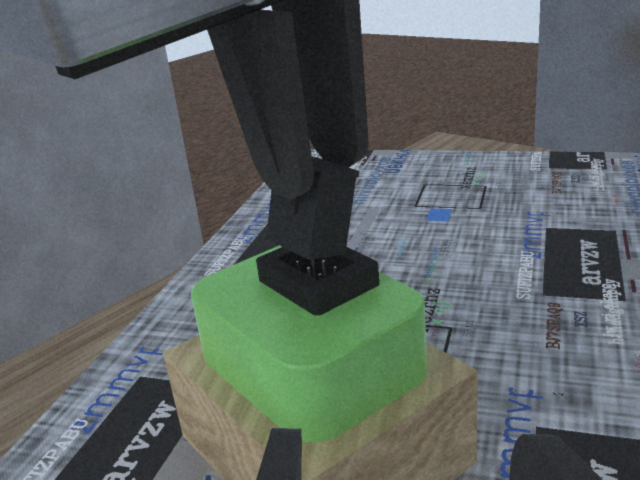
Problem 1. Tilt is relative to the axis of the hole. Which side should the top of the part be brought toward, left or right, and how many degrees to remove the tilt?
Left, 13.3°
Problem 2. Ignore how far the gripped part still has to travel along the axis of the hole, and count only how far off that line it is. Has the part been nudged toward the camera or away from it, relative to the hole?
Toward it
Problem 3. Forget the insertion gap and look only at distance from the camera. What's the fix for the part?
Move it away from the camera.
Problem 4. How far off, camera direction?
3.0 mm too close to the camera.
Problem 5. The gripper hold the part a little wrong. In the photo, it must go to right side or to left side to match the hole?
Right side
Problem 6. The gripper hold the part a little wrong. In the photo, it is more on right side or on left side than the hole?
Left side
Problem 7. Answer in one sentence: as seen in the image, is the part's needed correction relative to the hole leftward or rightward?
Its needed correction is rightward.
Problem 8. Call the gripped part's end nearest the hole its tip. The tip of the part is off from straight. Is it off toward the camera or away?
toward
